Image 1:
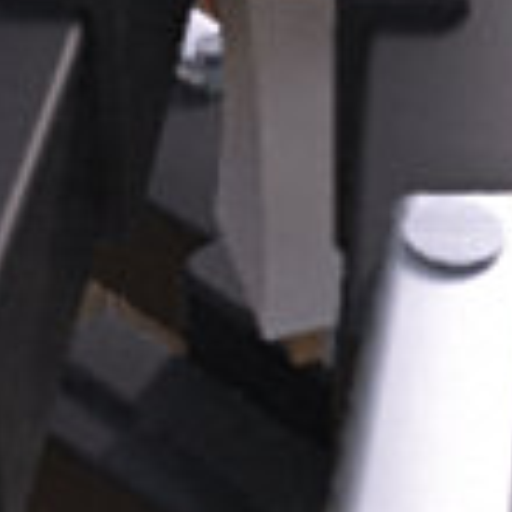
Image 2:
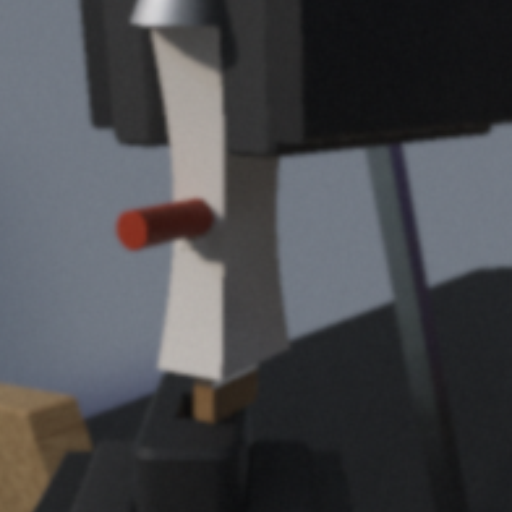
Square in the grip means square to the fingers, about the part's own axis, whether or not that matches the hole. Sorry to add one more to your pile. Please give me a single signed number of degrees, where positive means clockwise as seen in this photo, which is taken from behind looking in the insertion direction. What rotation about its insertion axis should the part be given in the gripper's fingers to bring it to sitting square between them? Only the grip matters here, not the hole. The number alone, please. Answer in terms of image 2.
21
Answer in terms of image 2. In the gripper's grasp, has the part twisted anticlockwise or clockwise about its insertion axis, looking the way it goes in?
Anticlockwise
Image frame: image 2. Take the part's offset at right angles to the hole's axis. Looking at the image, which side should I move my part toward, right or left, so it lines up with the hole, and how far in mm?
Left, 3.8 mm
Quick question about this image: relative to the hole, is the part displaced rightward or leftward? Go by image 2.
It's displaced rightward.
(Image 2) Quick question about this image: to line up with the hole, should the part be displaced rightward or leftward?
It should be displaced leftward.
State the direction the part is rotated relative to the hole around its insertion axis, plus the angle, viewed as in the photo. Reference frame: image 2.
clockwise, 28°
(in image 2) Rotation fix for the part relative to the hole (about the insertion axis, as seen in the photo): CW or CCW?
CCW
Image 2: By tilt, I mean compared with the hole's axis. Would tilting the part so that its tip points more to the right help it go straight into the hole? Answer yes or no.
yes
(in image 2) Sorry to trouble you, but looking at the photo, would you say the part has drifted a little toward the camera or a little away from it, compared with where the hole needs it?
toward
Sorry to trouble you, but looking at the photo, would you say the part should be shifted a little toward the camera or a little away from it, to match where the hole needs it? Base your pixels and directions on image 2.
away
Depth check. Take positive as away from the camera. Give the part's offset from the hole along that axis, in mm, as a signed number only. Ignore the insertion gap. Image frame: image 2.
-3.1
